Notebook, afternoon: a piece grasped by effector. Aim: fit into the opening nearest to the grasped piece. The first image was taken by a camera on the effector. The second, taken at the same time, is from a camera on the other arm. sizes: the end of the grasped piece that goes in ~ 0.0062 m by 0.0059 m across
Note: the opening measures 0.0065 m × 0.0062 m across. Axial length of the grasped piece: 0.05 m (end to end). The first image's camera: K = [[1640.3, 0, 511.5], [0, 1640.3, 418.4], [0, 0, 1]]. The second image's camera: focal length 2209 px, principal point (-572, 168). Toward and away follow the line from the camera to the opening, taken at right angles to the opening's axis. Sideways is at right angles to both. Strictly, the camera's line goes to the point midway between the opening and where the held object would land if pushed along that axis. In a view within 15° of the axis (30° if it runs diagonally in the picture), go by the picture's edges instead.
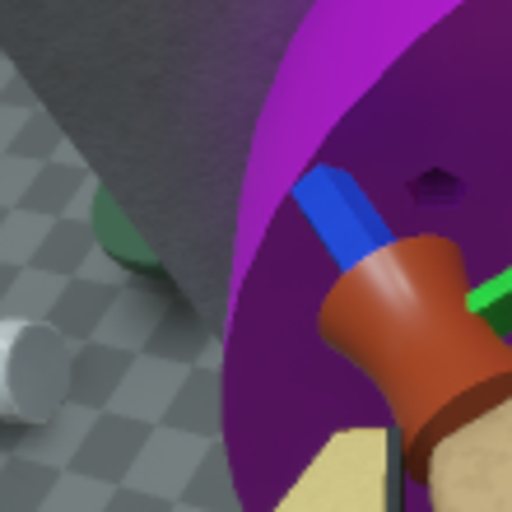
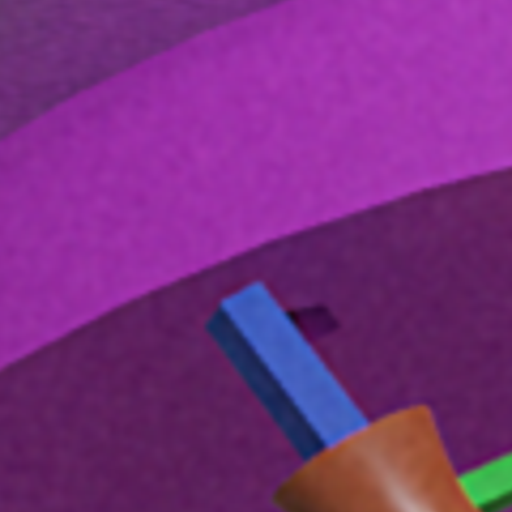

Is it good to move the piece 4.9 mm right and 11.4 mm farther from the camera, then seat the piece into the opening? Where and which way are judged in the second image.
Not yet. Swing the piece's back end 21 degrees left and 20 degrees closer to the camera, pivoting on its tip. Turn it 5 degrees counterclockwise, as seen from its back end. Then make that move, and slide it straight in.
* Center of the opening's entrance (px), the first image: (437, 190)
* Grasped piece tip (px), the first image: (319, 187)
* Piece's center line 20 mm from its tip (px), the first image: (413, 325)
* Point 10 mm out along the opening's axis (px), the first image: (436, 264)
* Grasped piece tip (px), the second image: (235, 304)
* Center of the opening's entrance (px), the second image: (302, 326)
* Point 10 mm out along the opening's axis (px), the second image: (329, 417)
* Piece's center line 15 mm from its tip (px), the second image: (343, 448)
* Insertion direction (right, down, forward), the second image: [0.03, -0.75, 0.66]
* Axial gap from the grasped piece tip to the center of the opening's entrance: 4.3 mm
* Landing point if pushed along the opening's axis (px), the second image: (224, 265)
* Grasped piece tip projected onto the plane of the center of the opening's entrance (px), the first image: (321, 155)
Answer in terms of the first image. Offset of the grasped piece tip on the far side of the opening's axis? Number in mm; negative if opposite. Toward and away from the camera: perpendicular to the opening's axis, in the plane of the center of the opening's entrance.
-4.1
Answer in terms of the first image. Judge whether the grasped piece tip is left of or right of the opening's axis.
Left
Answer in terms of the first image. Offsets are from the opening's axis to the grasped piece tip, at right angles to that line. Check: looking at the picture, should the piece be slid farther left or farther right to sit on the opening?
Farther right
